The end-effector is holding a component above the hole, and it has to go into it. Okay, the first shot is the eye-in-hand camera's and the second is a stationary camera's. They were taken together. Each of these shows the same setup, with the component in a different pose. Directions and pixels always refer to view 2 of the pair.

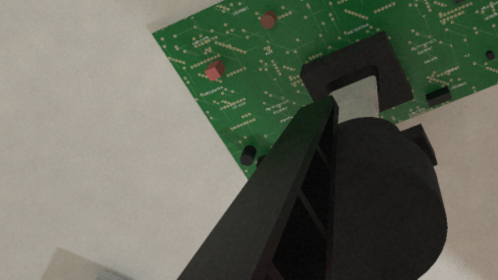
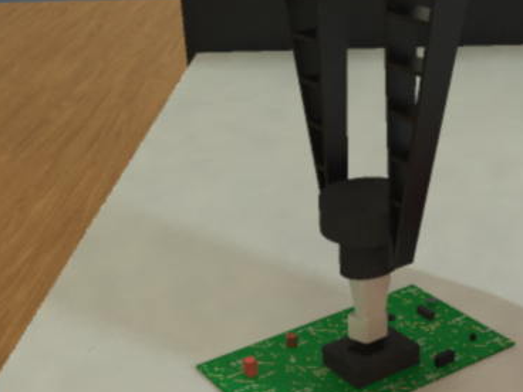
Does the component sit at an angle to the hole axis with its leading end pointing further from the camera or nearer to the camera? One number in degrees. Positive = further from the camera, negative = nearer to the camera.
0
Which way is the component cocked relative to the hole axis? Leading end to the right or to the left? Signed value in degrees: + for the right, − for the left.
0
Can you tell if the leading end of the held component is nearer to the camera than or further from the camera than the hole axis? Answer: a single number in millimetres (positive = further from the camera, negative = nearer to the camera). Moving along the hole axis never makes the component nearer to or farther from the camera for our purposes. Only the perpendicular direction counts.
0
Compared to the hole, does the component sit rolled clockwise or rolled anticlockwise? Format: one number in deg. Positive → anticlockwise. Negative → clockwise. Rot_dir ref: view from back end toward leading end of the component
0
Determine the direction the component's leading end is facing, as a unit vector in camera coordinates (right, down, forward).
[0.03, 0.89, 0.46]

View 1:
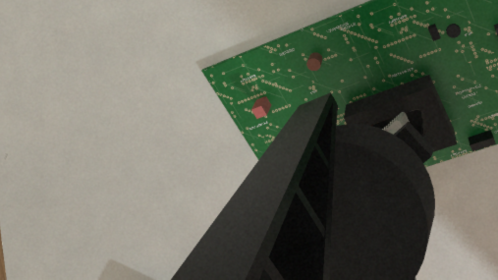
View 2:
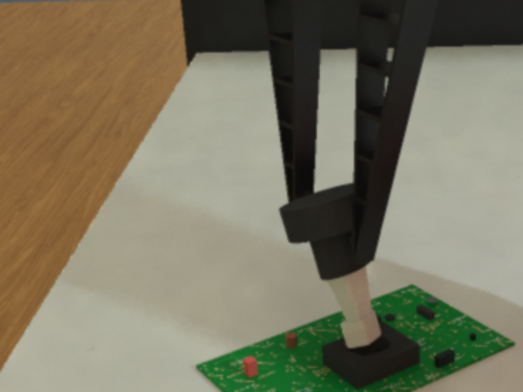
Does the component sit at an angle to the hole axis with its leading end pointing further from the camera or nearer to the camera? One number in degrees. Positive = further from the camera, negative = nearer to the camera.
-14
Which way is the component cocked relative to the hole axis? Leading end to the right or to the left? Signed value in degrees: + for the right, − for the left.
15
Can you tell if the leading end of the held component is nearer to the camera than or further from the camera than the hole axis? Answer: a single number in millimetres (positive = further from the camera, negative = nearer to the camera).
0
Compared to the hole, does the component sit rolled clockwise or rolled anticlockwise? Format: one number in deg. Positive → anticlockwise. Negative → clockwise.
23
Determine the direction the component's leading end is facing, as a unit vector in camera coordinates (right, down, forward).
[0.28, 0.94, 0.22]

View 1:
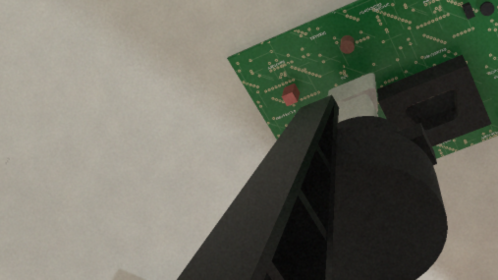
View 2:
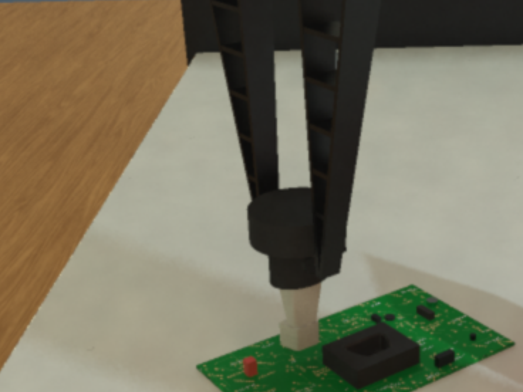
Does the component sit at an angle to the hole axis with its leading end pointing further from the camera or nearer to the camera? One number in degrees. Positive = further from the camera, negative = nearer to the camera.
1
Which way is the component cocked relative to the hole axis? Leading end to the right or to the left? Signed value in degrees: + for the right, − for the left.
-1
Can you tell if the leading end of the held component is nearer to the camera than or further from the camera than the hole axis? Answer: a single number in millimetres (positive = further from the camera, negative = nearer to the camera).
4
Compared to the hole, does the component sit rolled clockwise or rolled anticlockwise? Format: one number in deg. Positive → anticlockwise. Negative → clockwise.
0
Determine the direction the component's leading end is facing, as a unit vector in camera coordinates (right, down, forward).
[0.02, 0.88, 0.47]

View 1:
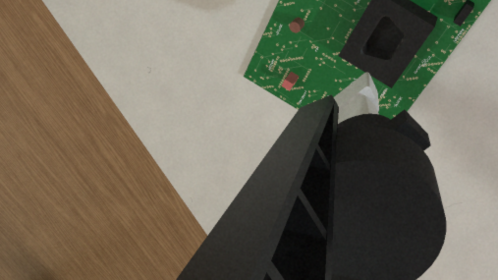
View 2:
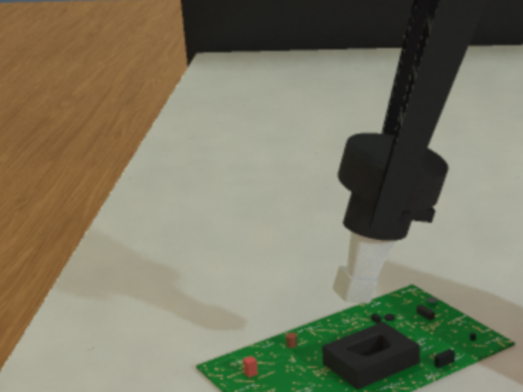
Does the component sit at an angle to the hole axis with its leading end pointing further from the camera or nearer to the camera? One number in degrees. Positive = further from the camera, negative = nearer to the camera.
2
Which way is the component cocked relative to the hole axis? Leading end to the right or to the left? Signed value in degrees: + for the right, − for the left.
-16
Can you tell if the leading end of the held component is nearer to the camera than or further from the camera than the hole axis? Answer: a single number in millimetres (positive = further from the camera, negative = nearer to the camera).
-6
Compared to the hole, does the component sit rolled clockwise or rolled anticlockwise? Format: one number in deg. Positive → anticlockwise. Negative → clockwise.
-20
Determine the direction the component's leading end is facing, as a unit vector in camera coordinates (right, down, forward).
[-0.25, 0.84, 0.48]

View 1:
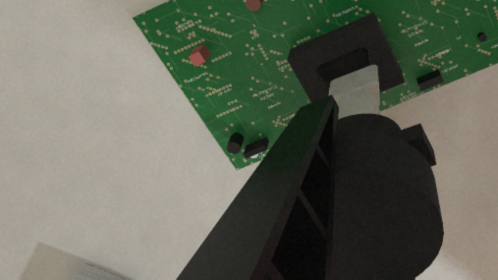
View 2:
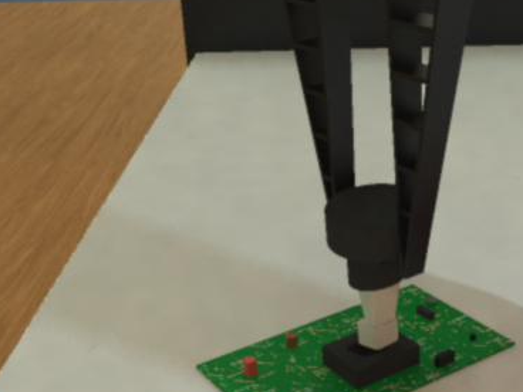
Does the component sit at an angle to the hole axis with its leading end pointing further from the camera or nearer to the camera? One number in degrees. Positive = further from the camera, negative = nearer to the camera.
5
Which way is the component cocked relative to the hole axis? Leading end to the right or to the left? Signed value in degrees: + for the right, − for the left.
2
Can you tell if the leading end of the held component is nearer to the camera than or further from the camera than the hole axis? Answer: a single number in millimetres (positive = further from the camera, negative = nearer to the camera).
-2
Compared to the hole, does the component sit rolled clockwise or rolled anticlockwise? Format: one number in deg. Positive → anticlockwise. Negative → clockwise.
0
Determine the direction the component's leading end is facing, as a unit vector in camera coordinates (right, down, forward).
[0.06, 0.85, 0.53]

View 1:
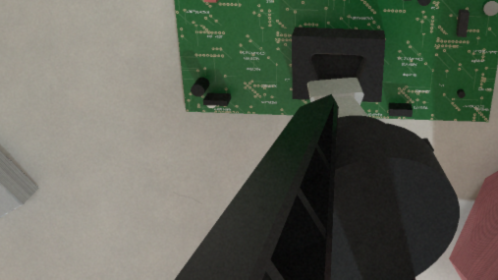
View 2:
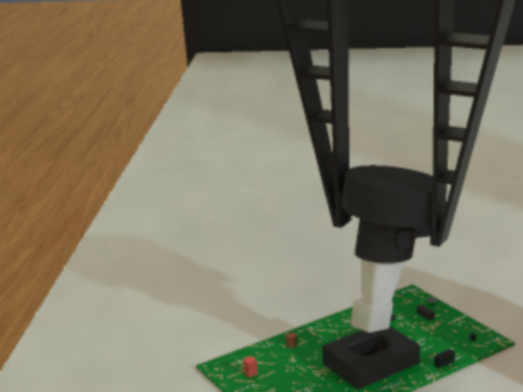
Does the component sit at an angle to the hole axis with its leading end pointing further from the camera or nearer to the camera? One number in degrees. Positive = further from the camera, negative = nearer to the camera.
-6
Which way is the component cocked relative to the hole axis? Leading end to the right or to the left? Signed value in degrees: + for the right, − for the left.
-9
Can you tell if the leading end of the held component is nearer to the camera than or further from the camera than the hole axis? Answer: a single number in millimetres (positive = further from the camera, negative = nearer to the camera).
-3
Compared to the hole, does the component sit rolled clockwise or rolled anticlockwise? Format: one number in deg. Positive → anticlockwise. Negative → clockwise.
2
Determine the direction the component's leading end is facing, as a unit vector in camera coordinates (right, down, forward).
[-0.13, 0.93, 0.35]
